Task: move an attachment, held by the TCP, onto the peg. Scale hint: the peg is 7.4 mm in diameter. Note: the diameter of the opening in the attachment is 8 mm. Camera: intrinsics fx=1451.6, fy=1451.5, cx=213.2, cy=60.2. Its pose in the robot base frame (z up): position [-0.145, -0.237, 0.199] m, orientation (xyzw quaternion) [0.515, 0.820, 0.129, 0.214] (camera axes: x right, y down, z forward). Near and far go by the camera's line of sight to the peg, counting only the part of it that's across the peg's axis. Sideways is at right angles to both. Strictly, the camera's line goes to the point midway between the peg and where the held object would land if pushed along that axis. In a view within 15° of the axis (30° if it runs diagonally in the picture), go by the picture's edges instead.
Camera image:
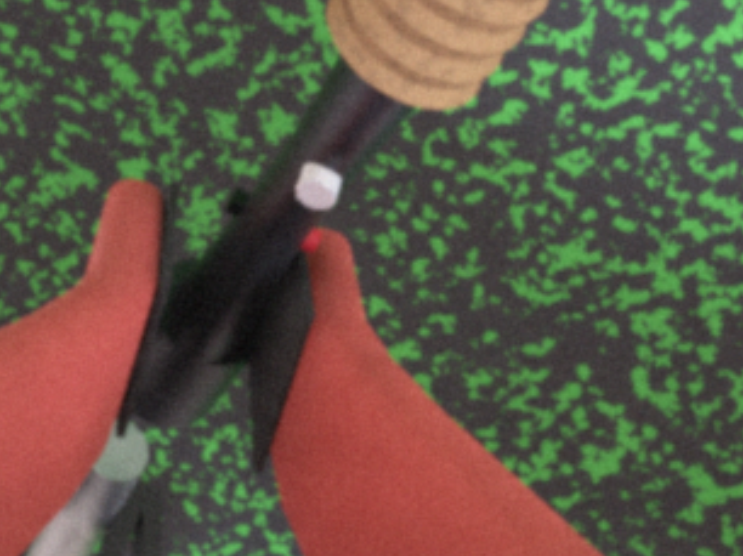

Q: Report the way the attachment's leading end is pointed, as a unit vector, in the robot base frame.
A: [0.97, -0.07, -0.23]
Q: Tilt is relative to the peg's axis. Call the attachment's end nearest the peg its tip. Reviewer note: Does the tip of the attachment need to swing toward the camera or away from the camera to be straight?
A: The tip needs to swing 4° away from the camera.
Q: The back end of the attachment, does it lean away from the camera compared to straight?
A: Yes
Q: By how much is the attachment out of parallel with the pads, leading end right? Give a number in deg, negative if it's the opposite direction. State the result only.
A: -8
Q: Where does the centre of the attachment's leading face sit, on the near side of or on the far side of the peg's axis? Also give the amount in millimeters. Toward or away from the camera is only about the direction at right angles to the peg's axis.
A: near side, 1.4 mm
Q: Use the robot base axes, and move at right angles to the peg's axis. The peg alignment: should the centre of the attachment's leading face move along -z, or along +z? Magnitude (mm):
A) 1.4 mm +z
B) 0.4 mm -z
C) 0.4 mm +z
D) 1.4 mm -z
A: D
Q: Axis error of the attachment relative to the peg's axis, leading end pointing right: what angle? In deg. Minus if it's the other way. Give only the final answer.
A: -4
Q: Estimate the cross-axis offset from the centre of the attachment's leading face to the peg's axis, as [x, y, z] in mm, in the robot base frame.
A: [-0.4, -0.2, -1.4]
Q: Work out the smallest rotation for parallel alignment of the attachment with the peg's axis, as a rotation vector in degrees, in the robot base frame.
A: [1, 3, 4]
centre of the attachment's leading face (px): (162, 376)
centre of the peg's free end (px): (116, 449)
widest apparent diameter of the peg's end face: 66 px
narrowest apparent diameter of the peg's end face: 59 px
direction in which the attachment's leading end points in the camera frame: [-0.38, 0.64, 0.67]
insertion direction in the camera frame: [-0.30, 0.63, 0.71]
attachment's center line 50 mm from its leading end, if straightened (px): (340, 67)
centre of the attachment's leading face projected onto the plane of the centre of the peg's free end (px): (113, 460)
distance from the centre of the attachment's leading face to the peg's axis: 1.4 mm
